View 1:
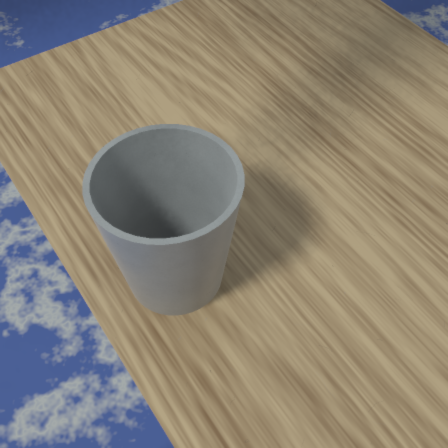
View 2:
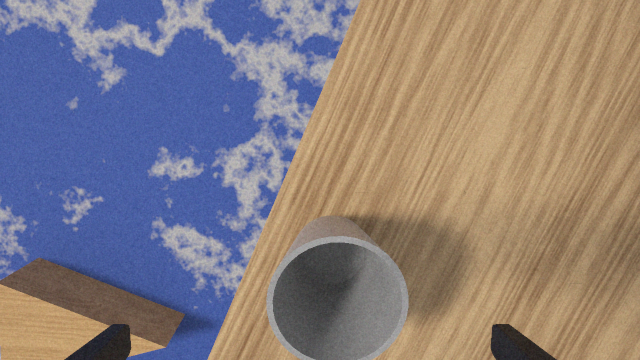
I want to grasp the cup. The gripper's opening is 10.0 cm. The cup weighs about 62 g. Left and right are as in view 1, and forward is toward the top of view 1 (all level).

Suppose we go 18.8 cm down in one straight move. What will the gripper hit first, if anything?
Nothing
